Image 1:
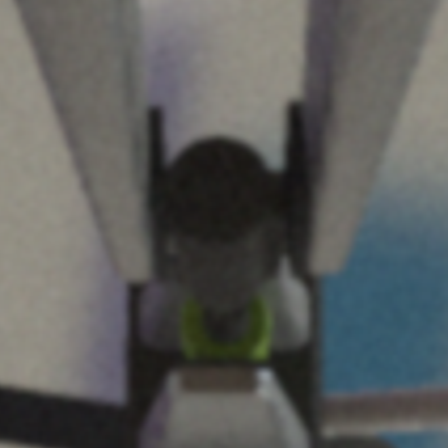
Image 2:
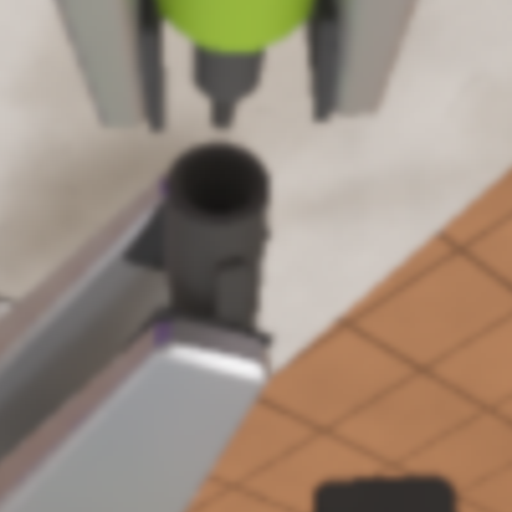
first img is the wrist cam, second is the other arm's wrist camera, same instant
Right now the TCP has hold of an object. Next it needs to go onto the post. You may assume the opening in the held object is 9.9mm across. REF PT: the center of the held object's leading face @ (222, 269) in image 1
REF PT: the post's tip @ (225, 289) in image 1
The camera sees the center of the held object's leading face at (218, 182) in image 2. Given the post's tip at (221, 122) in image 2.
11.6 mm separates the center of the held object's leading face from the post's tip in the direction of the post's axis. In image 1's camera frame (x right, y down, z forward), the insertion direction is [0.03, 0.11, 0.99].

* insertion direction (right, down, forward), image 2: [0.05, -0.46, -0.89]
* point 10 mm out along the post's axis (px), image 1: (224, 270)
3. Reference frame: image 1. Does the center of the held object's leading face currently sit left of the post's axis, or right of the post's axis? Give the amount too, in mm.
left, 0.3 mm
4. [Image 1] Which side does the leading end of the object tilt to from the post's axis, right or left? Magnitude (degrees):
right, 1°
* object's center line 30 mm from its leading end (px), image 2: (214, 308)
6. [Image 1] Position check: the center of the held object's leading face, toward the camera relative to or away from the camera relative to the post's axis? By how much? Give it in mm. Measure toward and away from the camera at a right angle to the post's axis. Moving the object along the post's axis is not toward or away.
toward, 0.3 mm
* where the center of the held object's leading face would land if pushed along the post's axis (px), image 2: (224, 120)
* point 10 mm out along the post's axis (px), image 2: (217, 176)
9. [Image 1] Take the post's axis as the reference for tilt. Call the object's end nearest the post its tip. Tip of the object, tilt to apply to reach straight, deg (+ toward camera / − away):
2°
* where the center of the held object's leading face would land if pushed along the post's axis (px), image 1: (223, 291)
